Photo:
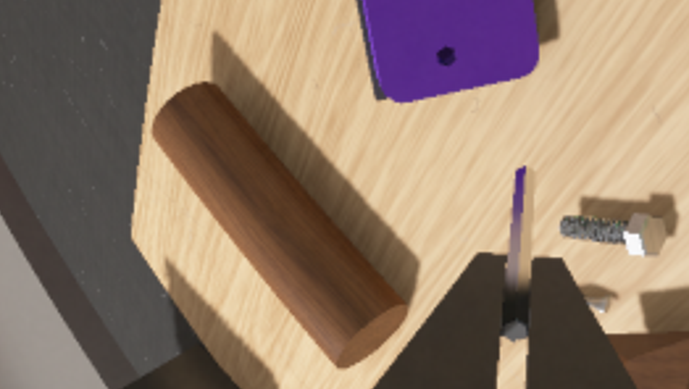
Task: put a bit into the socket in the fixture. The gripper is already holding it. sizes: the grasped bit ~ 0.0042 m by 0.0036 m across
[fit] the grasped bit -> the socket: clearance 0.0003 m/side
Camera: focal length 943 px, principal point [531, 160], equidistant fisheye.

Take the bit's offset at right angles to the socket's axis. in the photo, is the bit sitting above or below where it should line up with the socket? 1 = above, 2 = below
2
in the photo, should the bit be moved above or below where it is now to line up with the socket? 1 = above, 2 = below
1
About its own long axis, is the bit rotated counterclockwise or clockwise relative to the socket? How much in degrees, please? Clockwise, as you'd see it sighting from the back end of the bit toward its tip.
Hard to tell from this view: probably between 31° clockwise and 3° counterclockwise. A closer look or another angle would help.
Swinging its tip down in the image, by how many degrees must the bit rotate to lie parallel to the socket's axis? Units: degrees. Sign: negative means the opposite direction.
+3
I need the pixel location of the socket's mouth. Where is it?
[446, 56]
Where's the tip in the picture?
[525, 174]
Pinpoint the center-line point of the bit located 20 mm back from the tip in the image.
[521, 229]
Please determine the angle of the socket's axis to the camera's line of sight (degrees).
19
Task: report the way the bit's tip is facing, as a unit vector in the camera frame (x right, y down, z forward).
[0.02, -0.43, 0.90]
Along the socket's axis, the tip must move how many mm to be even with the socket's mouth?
44.8 mm
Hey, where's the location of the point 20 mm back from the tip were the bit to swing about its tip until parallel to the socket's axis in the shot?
[557, 222]
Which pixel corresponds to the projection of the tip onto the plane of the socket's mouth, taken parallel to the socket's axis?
[473, 97]
